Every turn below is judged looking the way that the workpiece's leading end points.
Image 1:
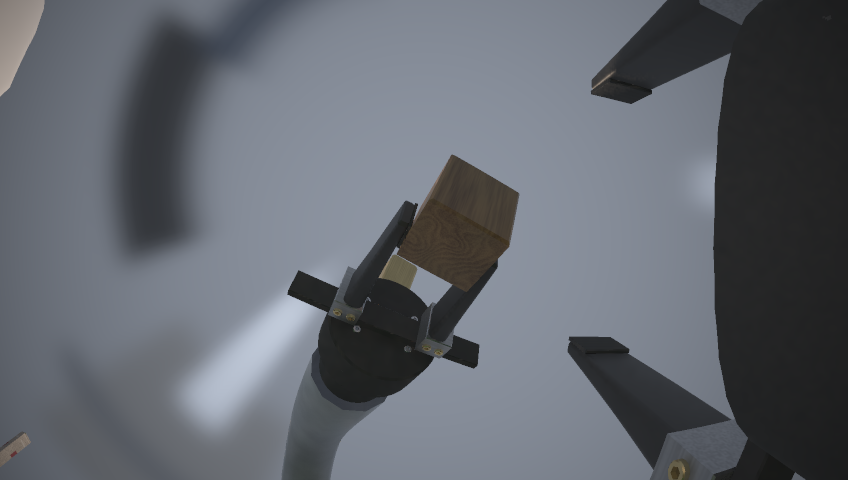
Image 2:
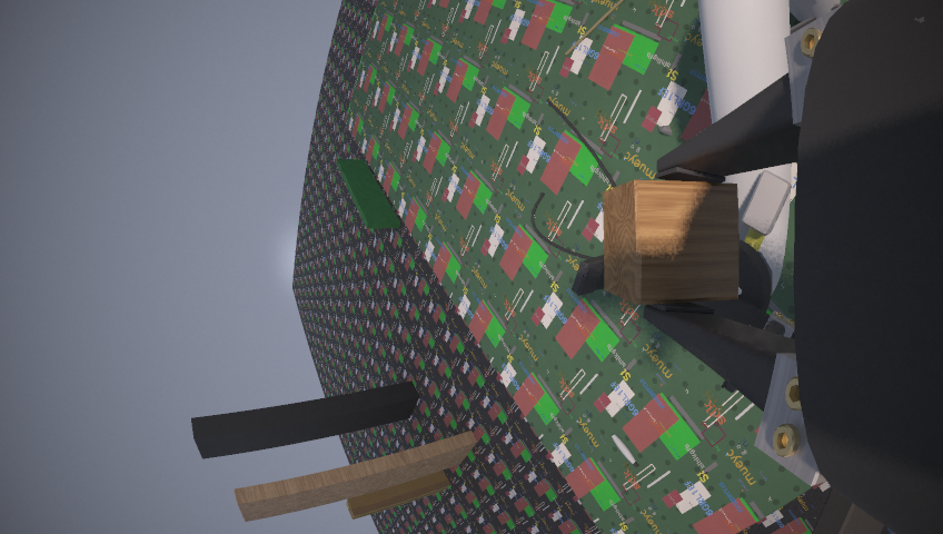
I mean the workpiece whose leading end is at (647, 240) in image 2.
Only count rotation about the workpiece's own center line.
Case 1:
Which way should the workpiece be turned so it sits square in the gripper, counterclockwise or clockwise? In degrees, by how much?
clockwise, 7°
